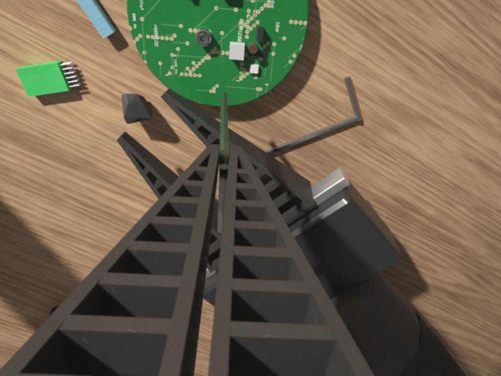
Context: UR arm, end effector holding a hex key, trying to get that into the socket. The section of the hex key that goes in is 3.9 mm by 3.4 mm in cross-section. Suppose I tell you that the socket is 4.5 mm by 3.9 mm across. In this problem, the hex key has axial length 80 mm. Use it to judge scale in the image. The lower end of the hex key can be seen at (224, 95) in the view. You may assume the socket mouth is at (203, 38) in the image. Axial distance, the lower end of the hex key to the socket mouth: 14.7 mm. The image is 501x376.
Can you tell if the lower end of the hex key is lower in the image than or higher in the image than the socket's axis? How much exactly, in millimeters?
lower, 25.8 mm
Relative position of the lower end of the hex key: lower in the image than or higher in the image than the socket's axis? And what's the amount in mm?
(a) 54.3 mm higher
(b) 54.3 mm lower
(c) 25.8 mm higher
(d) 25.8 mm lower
d
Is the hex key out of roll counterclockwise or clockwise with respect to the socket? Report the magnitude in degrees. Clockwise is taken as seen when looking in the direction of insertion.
Unclear from this view: probably between 20 degrees clockwise and 11 degrees counterclockwise. A closer look or another angle would help.
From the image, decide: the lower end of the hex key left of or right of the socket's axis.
right
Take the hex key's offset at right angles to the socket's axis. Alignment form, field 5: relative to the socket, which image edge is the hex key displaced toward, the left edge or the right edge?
Right edge
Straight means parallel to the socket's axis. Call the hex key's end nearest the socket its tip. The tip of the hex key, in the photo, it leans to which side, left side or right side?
left
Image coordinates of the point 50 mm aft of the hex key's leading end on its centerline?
(224, 136)
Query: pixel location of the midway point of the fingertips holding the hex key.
(225, 153)
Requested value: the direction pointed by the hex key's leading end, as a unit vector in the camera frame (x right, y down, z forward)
[-0.06, -0.56, 0.83]
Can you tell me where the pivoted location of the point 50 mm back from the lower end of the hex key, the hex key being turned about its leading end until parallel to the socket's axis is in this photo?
(217, 132)
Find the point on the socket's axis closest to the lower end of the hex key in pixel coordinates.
(200, 43)
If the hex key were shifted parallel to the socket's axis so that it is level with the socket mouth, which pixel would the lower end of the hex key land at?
(225, 86)
